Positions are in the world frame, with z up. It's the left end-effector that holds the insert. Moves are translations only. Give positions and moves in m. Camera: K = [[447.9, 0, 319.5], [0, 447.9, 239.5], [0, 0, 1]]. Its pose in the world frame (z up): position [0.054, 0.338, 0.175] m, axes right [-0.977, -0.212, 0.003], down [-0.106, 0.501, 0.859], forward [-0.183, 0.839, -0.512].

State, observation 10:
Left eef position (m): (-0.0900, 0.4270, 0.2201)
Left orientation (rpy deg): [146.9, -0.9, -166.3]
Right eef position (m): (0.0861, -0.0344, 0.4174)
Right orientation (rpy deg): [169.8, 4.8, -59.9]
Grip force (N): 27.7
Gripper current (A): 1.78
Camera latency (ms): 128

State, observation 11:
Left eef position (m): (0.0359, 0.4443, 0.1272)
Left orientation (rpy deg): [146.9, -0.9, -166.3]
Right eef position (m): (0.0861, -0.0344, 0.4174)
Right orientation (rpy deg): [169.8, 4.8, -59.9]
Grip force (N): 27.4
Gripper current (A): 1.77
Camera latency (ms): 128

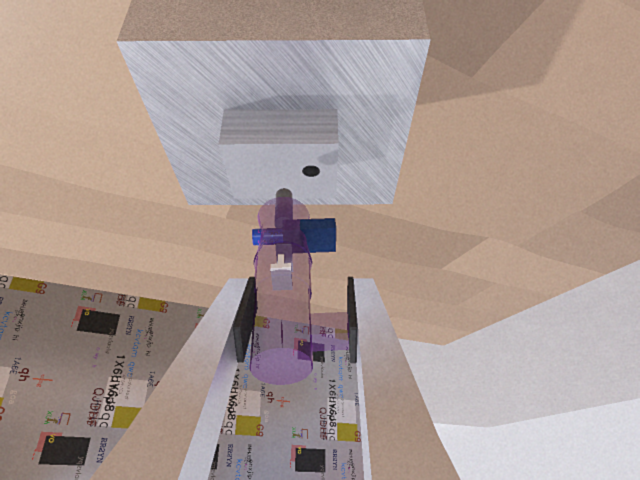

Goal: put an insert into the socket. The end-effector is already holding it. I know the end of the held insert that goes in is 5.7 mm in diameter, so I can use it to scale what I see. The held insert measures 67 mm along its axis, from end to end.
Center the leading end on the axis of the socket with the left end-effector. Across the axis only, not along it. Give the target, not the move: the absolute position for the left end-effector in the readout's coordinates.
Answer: (0.0269, 0.4436, 0.1272)
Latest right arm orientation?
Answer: [169.8, 4.8, -59.9]
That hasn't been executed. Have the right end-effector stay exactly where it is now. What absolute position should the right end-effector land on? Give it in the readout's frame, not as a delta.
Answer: (0.0861, -0.0344, 0.4174)
